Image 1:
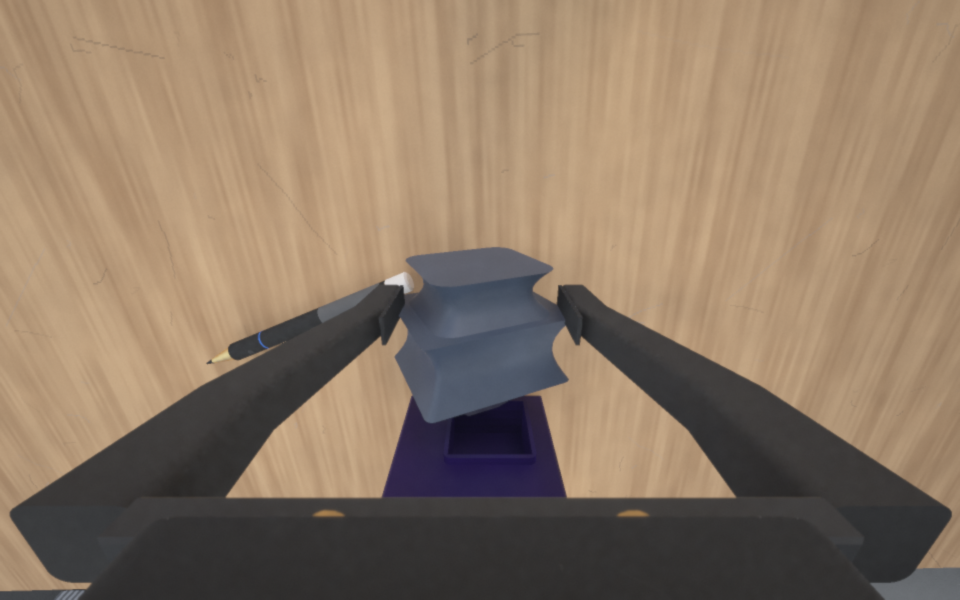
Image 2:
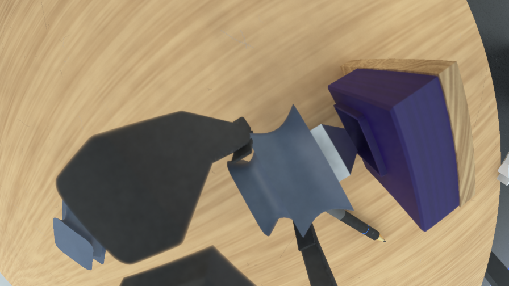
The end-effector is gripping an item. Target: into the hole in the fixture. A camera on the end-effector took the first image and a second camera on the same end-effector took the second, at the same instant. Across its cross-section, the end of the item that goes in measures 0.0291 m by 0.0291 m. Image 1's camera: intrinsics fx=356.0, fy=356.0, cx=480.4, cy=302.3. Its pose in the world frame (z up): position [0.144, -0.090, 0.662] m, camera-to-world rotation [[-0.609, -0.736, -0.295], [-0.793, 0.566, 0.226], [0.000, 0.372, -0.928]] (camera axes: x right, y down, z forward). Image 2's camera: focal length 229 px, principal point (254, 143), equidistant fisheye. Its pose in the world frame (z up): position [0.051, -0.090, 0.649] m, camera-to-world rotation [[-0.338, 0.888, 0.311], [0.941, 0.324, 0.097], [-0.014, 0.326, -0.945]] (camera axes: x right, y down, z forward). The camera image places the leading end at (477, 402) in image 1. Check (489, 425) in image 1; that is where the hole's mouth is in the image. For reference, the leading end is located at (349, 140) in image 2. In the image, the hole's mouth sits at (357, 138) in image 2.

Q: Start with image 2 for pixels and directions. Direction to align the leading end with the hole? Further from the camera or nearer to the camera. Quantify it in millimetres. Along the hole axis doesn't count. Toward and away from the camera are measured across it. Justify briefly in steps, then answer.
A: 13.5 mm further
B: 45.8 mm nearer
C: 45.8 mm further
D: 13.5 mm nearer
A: Image 2: leading end at (349, 140), hole at (357, 138)
Image 1: leading end at (477, 402), hole at (489, 425)
Let g be the gap along the axis, d the offset away from image 2's camera, and s the offset downward in image 2
s ≈ -1.5 mm
In image 2 it looks 4.2 mm out along the axis: 0.98 g + 0.21 d = 4.2
In image 1 it looks -5.3 mm across the axis (right is positive): -0.49 d - 0.87 s = -5.3
Solving: g = 1.4 mm, d = 13.5 mm
=> D
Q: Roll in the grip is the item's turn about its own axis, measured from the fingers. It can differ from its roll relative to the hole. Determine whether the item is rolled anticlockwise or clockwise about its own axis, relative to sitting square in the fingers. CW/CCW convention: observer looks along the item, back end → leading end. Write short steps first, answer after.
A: Across its leading end, its midline runs from (343, 129) to (355, 150)
Square in the fingers, that would run from (344, 130) to (353, 149)
So it's rolled about 25° anticlockwise
=> Anticlockwise
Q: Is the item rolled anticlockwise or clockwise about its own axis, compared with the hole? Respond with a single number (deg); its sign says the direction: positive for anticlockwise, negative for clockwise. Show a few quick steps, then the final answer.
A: Across its leading end, its midline runs from (343, 129) to (355, 150)
Matched to the hole, that would run from (344, 130) to (353, 149)
So it's rolled about 25° anticlockwise
=> +25
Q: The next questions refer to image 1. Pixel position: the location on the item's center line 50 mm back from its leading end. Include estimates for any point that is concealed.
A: (476, 292)
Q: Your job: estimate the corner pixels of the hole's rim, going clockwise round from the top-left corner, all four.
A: (453, 401), (523, 401), (532, 454), (447, 454)
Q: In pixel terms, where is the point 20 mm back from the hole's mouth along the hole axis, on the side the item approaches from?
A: (489, 382)
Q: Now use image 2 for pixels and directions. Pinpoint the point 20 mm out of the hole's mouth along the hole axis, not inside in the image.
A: (323, 159)
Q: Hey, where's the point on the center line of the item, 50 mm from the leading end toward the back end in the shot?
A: (272, 185)
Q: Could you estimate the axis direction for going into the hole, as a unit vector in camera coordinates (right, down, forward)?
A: [0.84, -0.51, -0.19]
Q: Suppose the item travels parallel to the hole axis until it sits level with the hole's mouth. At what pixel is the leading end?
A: (351, 139)
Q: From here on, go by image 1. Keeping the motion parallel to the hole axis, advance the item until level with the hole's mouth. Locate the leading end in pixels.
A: (477, 404)
